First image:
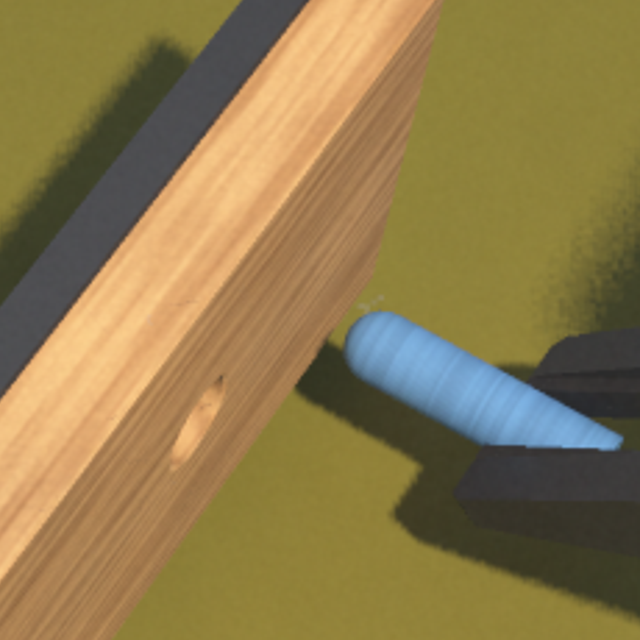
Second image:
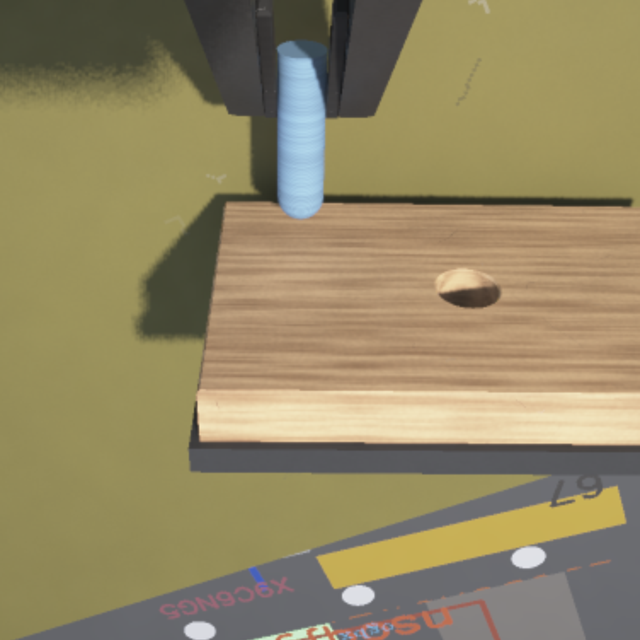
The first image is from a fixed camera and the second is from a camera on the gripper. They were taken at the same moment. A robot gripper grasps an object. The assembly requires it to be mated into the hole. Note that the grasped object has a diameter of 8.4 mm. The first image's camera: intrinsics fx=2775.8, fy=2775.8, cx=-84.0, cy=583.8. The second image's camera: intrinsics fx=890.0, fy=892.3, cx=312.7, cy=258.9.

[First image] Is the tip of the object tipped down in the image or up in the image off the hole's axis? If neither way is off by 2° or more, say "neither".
neither
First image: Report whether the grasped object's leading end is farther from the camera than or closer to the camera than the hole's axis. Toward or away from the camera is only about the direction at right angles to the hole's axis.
farther
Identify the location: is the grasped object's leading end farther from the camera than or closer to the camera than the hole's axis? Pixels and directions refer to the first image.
farther
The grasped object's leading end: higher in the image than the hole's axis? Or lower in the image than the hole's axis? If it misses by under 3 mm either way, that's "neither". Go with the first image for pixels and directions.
higher
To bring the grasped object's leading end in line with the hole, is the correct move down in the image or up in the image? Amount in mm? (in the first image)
down, 16.5 mm
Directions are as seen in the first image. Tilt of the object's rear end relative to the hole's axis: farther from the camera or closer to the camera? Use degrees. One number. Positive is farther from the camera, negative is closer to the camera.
0
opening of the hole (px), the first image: [198, 422]
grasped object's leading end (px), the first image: [349, 330]
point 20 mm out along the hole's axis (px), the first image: [366, 518]
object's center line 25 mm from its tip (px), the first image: [545, 438]
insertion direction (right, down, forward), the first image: [-0.83, -0.50, 0.26]
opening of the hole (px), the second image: [467, 288]
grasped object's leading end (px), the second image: [300, 215]
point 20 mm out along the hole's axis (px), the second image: [482, 187]
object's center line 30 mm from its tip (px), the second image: [302, 62]
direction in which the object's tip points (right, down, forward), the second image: [-0.02, 0.83, 0.56]
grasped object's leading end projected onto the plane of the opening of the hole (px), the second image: [300, 232]
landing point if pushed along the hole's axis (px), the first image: [320, 315]
